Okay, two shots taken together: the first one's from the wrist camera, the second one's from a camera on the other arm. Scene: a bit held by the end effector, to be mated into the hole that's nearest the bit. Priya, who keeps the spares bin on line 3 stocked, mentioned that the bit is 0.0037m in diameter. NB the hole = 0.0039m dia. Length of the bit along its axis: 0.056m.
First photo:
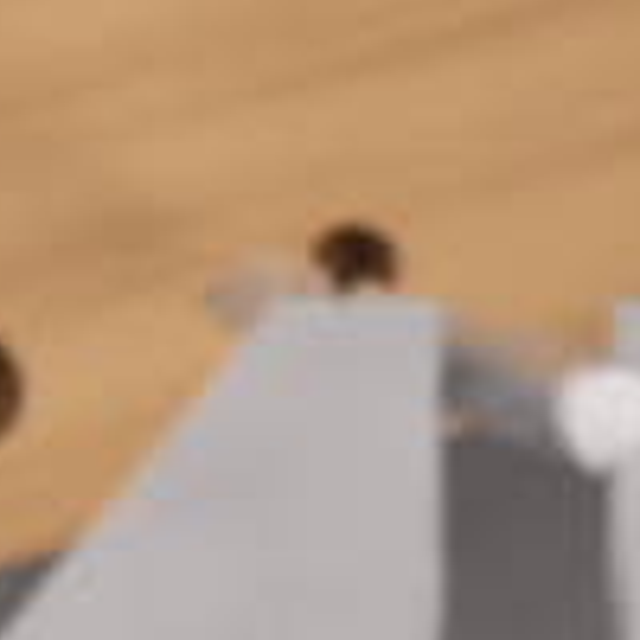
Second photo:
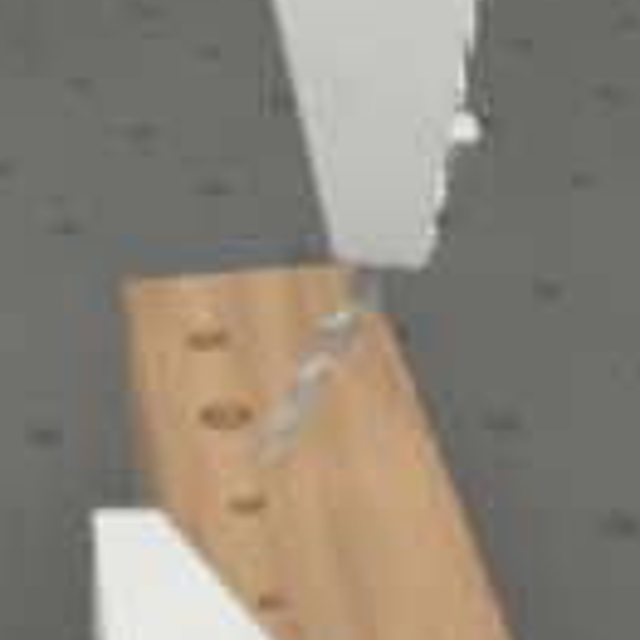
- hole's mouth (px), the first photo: x=352, y=268
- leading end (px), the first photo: x=236, y=288
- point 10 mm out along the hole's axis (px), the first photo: x=345, y=385
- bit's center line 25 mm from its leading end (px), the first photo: x=380, y=337
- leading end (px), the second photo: x=264, y=451
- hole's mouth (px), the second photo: x=246, y=502
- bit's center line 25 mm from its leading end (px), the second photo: x=344, y=320
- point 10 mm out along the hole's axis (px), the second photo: x=244, y=428
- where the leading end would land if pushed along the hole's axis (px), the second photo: x=264, y=480
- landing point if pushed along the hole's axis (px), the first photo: x=241, y=242
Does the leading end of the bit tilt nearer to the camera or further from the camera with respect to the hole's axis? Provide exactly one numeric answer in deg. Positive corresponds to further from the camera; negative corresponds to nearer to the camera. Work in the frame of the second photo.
21
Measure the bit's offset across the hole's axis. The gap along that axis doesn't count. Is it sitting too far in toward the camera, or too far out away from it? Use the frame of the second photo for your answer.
Too far out away from it
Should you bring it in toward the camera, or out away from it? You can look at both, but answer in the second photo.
In toward the camera
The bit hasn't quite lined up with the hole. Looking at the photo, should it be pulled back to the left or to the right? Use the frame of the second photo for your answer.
It should be pulled back to the left.
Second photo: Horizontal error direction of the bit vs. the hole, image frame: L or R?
R
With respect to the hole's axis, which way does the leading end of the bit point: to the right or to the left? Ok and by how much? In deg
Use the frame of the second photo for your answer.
20° left
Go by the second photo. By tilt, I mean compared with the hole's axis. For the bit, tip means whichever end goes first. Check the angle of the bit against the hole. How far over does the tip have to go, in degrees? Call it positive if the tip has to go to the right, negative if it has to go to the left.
+20°
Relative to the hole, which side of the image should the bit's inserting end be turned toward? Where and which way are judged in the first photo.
Right
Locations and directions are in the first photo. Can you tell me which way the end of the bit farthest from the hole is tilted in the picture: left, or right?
Right
